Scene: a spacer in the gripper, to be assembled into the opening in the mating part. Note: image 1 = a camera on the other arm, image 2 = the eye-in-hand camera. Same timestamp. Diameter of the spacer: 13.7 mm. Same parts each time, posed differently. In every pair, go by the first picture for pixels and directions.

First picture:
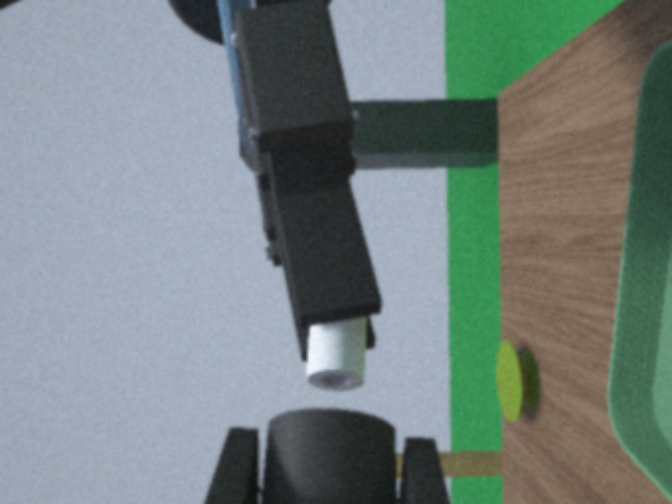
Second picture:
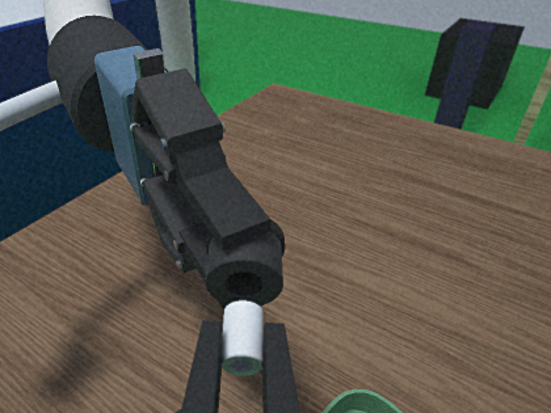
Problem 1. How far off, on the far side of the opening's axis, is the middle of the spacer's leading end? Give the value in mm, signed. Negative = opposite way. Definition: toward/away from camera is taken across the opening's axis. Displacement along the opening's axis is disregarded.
0

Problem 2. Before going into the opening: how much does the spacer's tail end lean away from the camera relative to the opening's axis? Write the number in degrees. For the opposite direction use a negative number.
-0.1
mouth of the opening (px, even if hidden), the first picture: (331, 428)
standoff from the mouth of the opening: 12 mm

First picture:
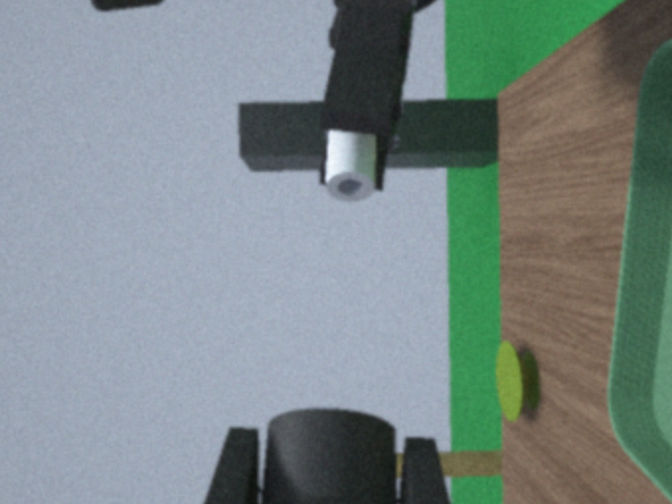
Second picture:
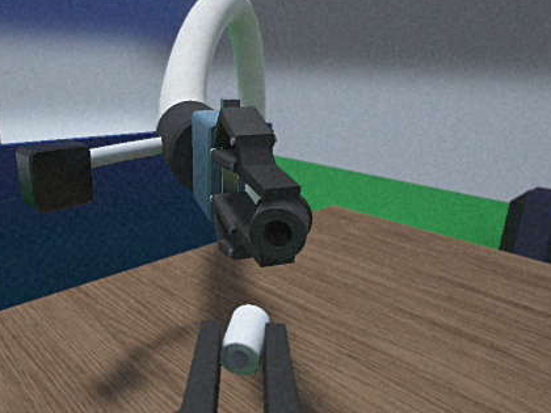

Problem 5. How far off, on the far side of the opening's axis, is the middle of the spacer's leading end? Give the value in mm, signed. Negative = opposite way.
0

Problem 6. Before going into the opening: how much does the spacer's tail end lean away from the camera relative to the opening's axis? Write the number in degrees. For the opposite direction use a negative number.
0.0
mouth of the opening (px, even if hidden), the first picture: (331, 428)
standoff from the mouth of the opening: 69 mm

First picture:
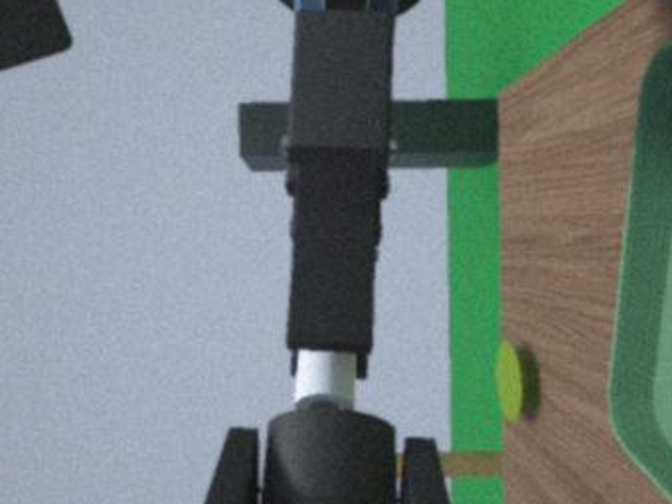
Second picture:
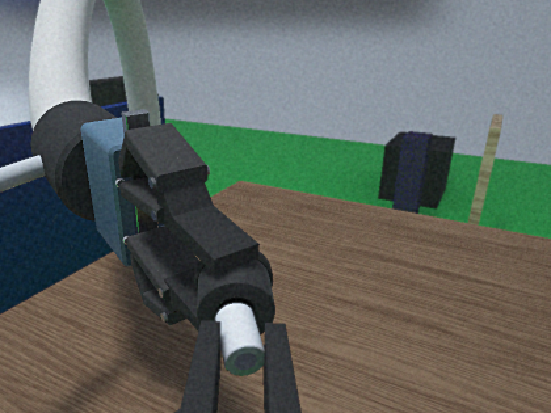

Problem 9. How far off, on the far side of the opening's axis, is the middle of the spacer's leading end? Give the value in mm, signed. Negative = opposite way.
-1

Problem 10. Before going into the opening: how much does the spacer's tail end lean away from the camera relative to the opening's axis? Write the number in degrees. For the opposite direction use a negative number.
7.4
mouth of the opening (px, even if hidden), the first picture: (331, 428)
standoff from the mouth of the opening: 5 mm

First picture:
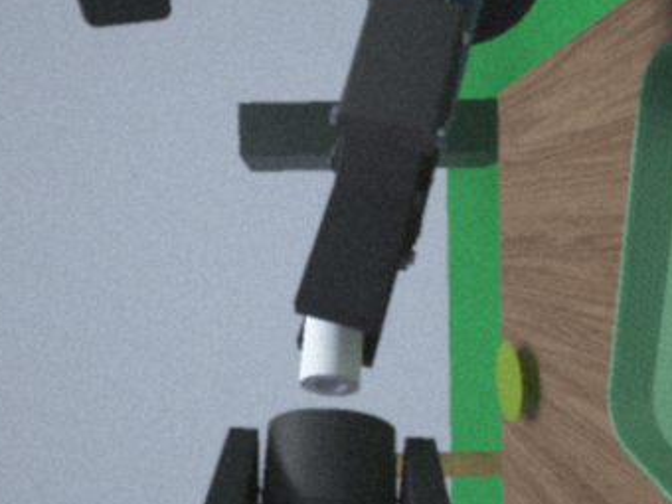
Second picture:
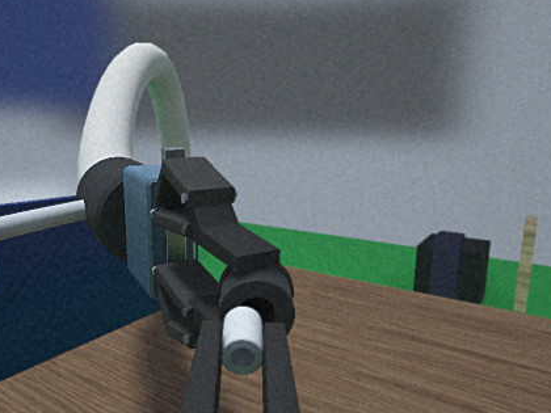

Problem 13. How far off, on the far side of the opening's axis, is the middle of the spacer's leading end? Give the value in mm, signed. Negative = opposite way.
-5

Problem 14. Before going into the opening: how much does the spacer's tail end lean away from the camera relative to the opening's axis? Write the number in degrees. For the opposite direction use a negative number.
0.0
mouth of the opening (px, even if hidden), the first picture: (331, 428)
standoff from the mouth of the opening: 8 mm

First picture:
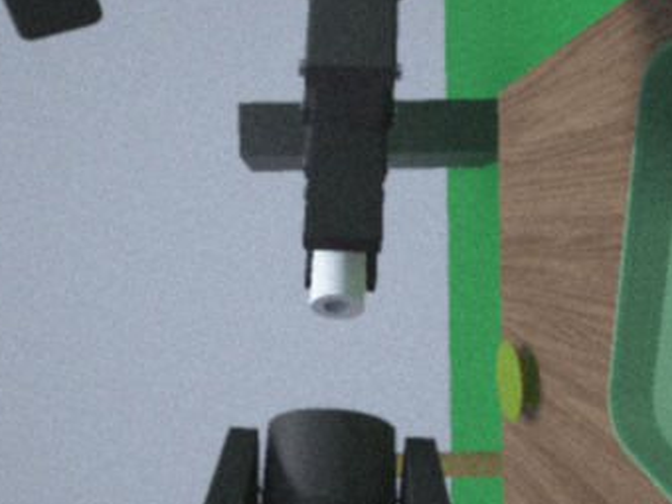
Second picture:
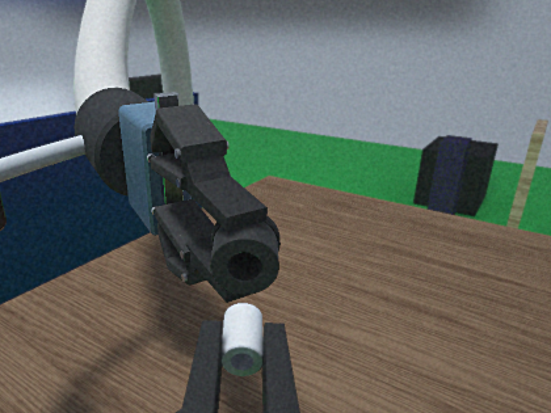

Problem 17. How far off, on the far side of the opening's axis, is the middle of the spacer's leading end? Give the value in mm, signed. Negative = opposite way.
0

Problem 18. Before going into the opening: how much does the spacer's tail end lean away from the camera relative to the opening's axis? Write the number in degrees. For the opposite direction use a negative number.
0.0
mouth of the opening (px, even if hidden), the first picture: (331, 428)
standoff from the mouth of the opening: 31 mm
